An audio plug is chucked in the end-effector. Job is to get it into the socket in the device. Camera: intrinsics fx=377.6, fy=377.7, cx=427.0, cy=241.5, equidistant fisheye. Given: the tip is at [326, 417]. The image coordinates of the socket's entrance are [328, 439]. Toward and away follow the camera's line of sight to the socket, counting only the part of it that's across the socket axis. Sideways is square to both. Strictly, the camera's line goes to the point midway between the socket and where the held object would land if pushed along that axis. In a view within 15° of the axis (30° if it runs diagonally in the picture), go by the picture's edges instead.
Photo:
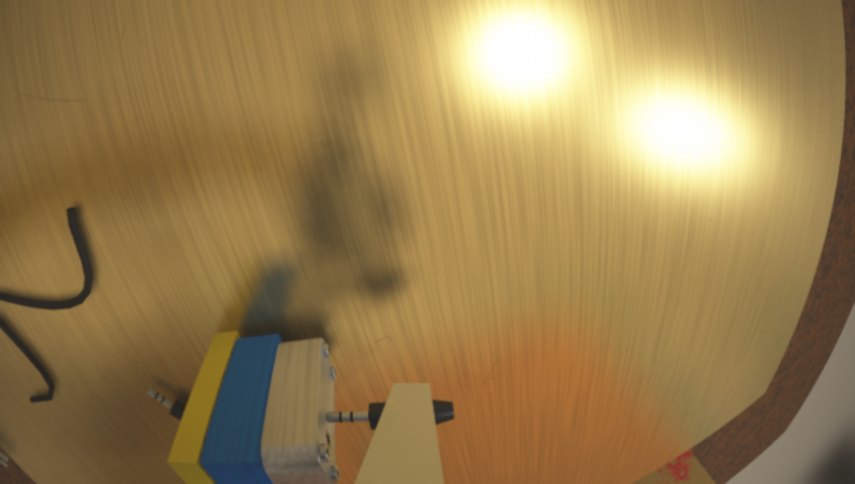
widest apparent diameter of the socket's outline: 12 px
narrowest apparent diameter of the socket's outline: 2 px
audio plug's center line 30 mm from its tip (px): [422, 413]
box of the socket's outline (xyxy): [326, 433, 329, 445]
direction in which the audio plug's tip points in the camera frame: [-1.00, 0.08, -0.04]
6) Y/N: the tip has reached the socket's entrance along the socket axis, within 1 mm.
yes
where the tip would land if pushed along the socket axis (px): [325, 417]
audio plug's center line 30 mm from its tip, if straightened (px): [420, 403]
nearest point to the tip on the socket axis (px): [329, 439]
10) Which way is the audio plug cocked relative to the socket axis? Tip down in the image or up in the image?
up
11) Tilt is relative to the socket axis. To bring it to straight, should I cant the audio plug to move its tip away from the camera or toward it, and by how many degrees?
Tip toward the camera, 4°
